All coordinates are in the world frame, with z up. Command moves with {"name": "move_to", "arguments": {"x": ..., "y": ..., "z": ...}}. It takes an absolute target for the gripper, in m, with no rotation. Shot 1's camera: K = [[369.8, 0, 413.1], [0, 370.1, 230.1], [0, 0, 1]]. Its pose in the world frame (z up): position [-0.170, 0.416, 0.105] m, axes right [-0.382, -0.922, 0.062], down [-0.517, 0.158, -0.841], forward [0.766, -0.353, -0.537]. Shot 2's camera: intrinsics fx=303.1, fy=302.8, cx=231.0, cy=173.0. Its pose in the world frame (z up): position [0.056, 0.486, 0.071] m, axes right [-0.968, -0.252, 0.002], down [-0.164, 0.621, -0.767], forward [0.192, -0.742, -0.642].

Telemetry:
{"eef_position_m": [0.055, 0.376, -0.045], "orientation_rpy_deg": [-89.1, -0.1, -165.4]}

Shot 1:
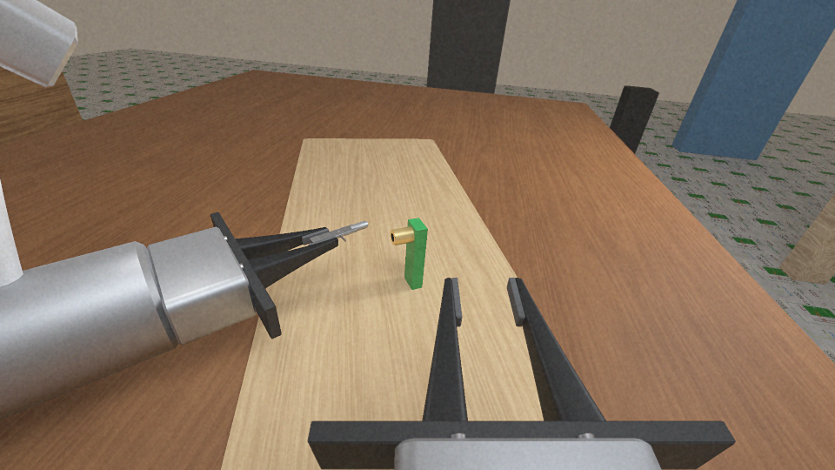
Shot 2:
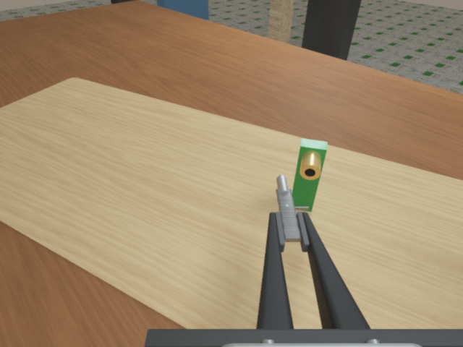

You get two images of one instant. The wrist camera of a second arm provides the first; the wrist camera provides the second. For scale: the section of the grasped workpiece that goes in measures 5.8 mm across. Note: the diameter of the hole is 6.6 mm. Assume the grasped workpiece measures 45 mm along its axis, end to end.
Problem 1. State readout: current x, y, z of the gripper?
[0.055, 0.376, -0.045]

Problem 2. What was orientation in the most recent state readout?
[-89.1, -0.1, -165.4]

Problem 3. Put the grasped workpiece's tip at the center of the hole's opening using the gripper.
{"name": "move_to", "arguments": {"x": 0.038, "y": 0.361, "z": -0.050}}
